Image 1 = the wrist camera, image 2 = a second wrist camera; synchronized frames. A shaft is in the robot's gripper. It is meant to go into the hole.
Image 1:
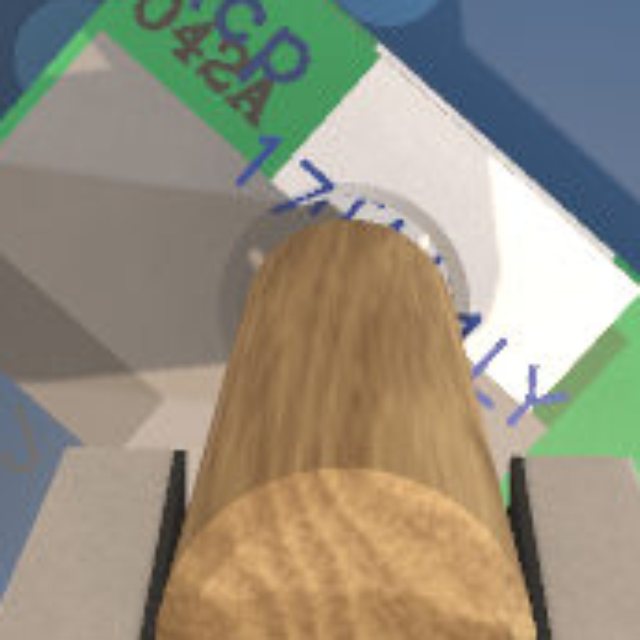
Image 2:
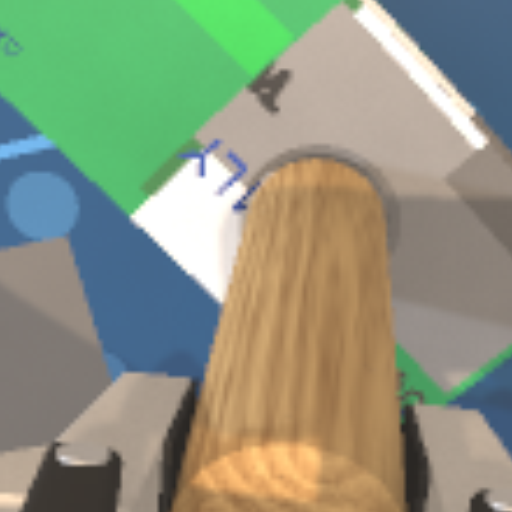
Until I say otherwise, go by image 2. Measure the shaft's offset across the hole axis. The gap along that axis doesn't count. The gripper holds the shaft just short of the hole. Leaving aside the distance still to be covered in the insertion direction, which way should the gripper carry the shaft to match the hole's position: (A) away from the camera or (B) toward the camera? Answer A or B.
A

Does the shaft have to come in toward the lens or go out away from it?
out

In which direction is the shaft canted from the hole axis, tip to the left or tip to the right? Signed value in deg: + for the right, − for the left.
0
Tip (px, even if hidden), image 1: (349, 321)
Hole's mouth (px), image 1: (344, 308)
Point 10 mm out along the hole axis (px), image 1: (343, 327)
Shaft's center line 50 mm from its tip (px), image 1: (347, 445)
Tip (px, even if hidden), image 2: (316, 221)
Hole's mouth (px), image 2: (319, 222)
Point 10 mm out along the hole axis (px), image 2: (318, 241)
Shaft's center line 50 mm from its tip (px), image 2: (305, 342)
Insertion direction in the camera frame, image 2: [0.05, -0.53, 0.85]
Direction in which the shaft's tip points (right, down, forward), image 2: [0.05, -0.53, 0.85]
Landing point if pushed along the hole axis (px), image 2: (317, 216)
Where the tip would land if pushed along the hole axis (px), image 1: (349, 316)

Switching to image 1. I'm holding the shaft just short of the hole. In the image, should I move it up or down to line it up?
up

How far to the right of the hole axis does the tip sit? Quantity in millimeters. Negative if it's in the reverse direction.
0.6
